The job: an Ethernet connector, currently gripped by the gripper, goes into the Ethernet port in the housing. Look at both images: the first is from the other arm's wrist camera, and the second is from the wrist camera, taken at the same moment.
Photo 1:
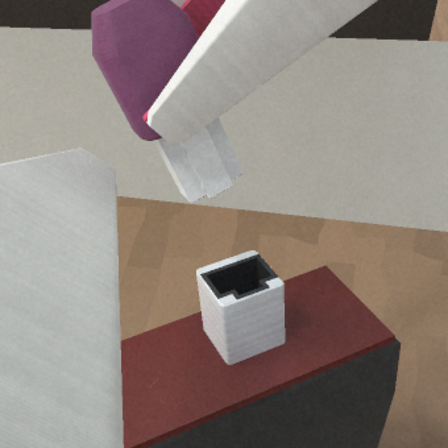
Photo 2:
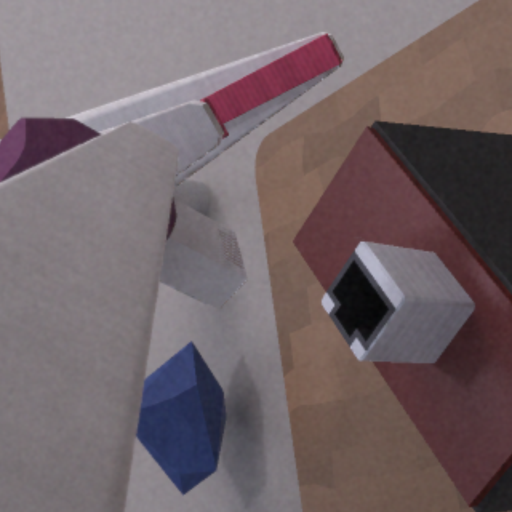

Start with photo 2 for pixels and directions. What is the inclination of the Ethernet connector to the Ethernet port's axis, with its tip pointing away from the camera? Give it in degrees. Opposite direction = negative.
-5

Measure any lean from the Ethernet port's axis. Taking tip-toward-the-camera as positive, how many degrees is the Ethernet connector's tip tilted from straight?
5 degrees

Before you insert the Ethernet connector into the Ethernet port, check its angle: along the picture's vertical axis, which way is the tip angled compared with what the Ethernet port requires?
Down

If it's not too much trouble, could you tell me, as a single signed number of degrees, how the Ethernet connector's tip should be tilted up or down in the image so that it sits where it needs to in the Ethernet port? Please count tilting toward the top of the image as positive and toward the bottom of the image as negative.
+19°

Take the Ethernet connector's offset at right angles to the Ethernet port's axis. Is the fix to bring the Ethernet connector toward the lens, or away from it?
Toward the lens, 3.3 mm.

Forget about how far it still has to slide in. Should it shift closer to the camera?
Yes

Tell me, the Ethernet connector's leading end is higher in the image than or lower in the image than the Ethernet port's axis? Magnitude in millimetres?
Higher, 2.5 mm

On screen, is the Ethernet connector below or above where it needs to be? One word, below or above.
above
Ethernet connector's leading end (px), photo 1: [212, 184]
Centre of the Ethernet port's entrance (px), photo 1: [239, 275]
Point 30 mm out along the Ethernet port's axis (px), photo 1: [229, 153]
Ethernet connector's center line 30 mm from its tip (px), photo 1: [140, 36]
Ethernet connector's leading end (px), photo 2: [228, 270]
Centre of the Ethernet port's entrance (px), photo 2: [360, 300]
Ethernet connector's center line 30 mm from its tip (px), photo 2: [50, 177]
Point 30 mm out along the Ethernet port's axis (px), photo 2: [209, 285]
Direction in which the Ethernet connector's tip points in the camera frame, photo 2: [0.65, 0.45, 0.61]
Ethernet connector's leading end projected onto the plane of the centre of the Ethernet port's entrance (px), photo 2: [348, 284]
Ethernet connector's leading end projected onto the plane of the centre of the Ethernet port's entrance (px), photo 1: [222, 282]

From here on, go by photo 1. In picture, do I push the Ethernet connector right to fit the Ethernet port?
Yes

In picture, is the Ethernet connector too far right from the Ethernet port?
No
